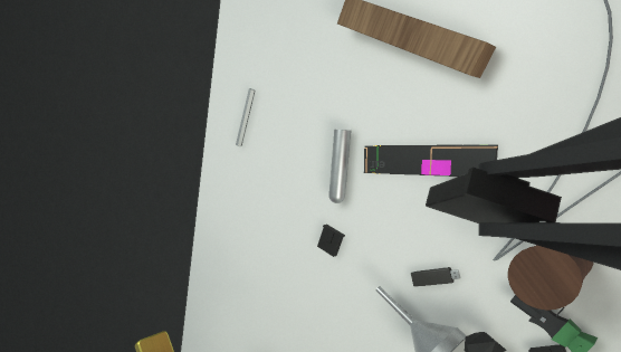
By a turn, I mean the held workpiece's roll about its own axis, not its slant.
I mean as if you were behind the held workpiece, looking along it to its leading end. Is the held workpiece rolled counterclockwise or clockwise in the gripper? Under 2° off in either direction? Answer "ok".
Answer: clockwise

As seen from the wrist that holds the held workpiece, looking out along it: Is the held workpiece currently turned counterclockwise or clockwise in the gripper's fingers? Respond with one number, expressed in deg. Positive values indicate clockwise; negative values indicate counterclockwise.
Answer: +18

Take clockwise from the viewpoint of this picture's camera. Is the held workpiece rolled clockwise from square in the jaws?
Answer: yes

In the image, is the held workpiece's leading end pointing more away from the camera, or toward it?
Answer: away
